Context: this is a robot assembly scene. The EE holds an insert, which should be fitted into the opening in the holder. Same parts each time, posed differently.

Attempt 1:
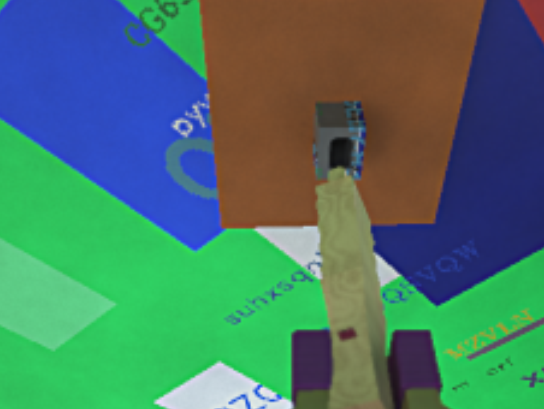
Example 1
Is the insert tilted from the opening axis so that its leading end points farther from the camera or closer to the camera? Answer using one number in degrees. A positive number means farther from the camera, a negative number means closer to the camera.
4

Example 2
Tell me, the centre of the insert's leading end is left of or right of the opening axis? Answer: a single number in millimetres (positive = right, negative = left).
-1

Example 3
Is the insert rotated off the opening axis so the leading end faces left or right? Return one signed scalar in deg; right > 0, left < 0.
2

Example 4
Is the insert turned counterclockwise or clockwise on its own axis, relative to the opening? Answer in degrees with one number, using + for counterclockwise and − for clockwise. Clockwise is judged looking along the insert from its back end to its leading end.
23
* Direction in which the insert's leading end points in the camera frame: [-0.05, -0.72, 0.69]

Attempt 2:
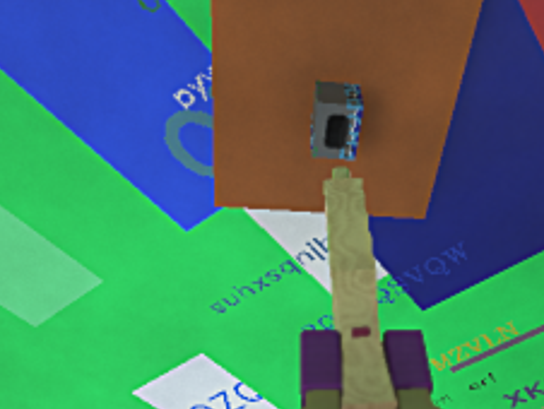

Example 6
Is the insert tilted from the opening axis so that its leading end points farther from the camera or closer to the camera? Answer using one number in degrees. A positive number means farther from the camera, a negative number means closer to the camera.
0

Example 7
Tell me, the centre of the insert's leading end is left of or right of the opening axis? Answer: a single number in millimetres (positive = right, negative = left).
0

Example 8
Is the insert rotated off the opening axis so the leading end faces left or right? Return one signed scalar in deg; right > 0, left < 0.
0

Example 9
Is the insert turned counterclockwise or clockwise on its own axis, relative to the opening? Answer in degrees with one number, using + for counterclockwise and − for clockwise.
9
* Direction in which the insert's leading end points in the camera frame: [-0.05, -0.72, 0.69]

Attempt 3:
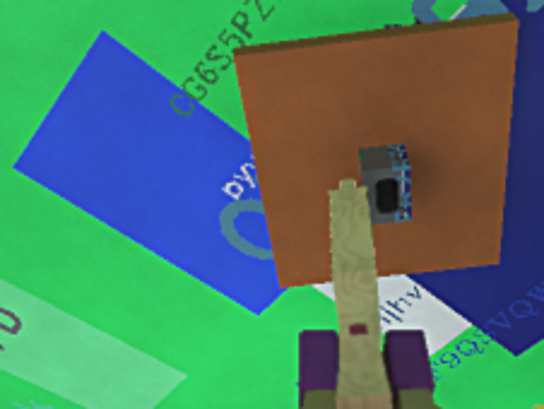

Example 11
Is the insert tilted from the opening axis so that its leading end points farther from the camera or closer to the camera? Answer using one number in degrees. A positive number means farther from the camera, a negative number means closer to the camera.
0

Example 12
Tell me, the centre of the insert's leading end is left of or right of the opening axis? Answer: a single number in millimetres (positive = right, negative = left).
-12

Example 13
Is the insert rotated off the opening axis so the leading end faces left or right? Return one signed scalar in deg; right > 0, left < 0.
1

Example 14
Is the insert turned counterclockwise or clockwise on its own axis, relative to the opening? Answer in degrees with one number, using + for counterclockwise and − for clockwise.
0
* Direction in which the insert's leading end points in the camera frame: [-0.02, -0.67, 0.74]

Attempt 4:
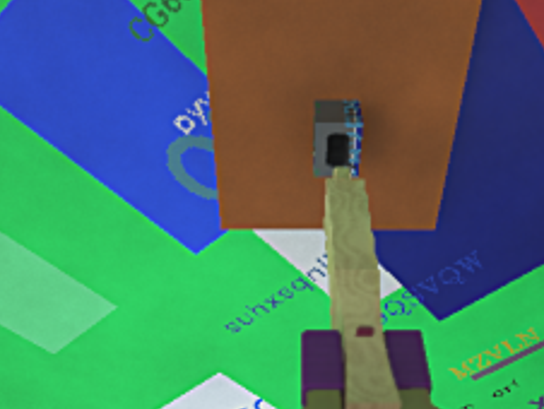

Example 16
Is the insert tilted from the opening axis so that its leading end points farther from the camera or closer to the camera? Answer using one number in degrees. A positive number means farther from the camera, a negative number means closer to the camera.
0

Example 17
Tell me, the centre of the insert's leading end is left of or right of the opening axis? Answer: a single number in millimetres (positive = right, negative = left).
0

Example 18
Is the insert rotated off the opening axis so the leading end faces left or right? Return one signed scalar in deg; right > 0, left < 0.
0

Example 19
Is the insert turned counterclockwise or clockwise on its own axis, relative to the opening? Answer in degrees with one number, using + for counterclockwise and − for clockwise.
0
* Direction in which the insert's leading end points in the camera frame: [-0.05, -0.72, 0.69]

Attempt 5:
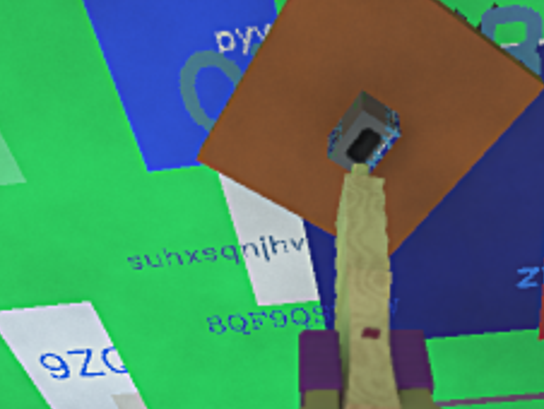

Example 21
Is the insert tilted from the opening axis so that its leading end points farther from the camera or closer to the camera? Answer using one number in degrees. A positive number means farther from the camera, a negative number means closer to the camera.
-4

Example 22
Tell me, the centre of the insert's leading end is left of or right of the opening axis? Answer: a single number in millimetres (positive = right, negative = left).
-2

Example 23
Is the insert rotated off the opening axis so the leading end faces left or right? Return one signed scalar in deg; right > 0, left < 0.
0

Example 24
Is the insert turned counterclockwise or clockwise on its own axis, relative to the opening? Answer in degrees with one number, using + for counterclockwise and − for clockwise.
25
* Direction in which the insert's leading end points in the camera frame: [0.02, -0.73, 0.68]

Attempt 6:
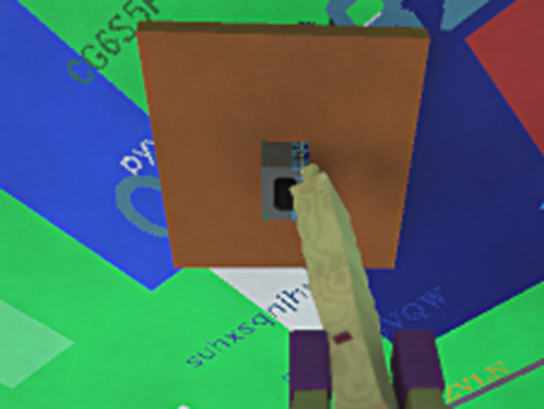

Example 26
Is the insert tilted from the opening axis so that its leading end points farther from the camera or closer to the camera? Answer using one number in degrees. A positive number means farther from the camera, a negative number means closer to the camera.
-2

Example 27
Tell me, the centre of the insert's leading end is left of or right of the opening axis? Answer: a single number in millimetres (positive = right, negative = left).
9

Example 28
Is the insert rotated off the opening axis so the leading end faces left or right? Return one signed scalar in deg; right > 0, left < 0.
-6

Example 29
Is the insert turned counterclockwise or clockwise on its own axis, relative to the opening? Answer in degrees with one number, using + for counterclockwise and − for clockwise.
27
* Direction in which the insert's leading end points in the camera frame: [-0.16, -0.73, 0.67]

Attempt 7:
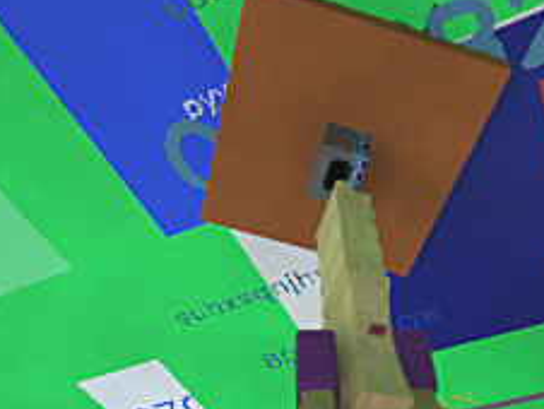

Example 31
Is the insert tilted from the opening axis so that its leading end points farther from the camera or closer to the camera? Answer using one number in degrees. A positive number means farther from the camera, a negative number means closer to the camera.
3

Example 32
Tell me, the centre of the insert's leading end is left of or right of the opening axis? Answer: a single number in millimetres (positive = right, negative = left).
1

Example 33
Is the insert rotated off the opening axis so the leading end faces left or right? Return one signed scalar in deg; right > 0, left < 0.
-7

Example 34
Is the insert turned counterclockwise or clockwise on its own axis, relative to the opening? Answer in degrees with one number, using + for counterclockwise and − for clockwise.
-2
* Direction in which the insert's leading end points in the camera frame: [-0.06, -0.66, 0.74]

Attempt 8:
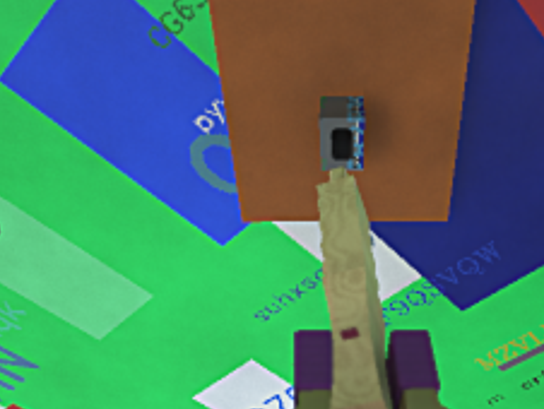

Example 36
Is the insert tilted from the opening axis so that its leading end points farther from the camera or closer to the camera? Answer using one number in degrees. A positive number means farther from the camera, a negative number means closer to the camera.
0

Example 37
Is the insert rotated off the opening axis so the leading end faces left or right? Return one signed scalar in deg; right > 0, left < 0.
-5

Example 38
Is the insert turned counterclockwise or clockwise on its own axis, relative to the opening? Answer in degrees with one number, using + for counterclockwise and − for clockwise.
15
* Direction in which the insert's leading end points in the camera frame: [-0.05, -0.72, 0.69]
